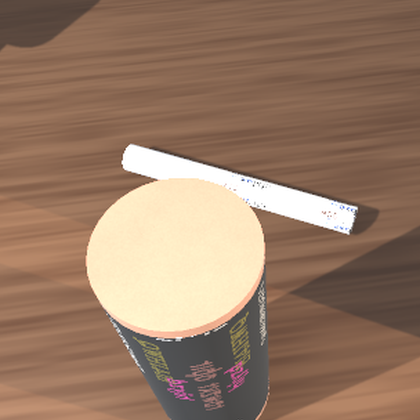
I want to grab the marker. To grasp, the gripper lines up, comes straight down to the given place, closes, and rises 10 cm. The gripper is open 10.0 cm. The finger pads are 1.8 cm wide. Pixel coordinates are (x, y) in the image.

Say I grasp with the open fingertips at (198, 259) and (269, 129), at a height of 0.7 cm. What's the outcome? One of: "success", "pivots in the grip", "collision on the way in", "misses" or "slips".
success
